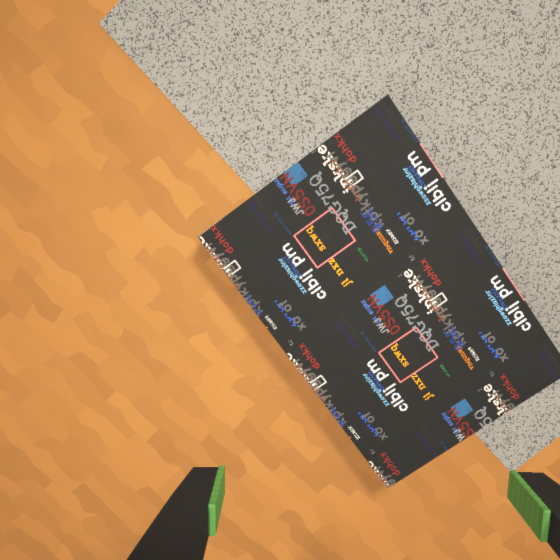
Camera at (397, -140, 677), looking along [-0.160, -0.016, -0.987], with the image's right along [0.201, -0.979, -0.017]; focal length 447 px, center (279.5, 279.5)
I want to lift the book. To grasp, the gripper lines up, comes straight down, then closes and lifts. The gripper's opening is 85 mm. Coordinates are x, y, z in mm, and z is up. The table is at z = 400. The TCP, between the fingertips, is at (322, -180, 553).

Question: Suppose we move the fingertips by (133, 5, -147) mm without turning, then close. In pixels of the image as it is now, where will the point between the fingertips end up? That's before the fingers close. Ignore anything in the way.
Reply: (366, 120)

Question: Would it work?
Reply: No
